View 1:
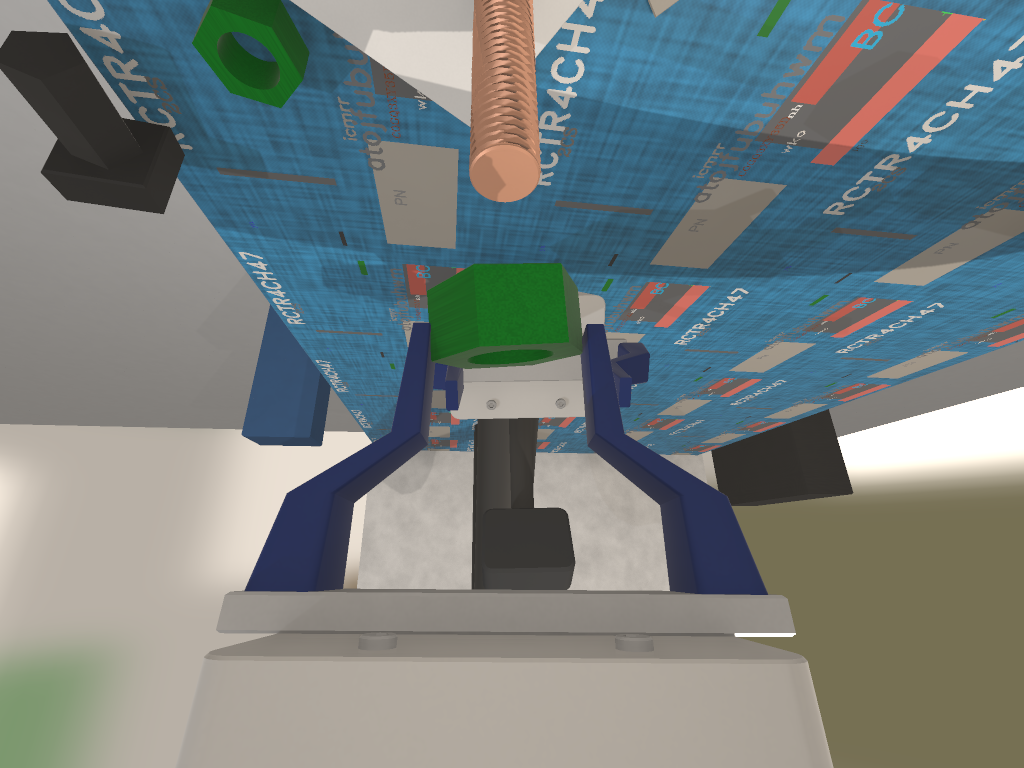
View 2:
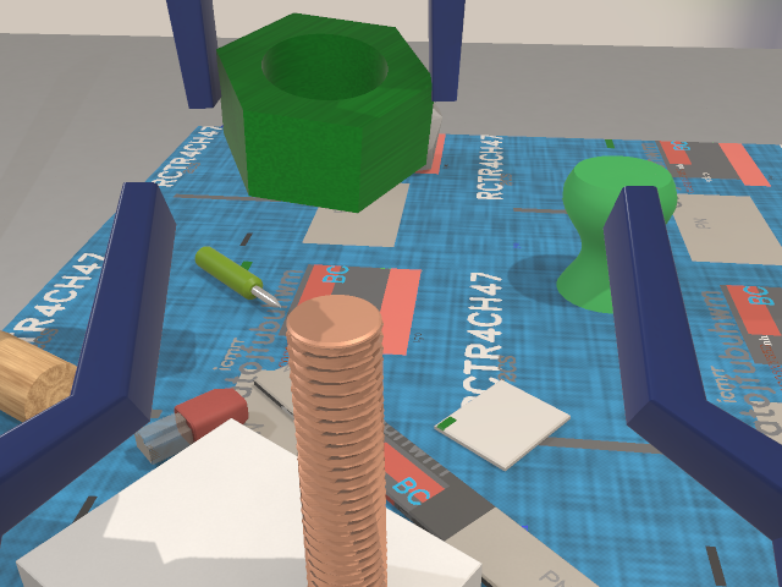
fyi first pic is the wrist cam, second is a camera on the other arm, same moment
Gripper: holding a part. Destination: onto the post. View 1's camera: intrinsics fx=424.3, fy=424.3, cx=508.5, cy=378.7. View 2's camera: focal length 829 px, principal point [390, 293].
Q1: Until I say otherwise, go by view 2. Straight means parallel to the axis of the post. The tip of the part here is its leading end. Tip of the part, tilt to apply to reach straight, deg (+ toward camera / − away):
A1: 16°
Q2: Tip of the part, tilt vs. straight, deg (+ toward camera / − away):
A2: -16°
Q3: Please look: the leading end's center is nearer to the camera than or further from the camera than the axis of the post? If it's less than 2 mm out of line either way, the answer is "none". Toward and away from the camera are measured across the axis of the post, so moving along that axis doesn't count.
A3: none
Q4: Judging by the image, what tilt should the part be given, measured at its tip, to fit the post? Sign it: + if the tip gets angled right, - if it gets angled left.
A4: 3°
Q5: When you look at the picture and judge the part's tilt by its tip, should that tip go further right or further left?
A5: The tip should go further right.
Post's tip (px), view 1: [504, 177]
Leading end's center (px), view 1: [504, 288]
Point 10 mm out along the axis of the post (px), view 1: [505, 206]
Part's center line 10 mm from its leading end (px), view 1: [508, 328]
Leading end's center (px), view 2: [324, 150]
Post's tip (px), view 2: [334, 317]
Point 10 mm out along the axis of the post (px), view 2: [331, 273]
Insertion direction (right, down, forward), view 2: [0.01, 0.86, 0.51]
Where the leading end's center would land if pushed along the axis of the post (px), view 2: [332, 317]
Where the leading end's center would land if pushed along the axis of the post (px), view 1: [503, 176]
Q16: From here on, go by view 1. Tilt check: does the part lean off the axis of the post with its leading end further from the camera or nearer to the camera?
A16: Nearer
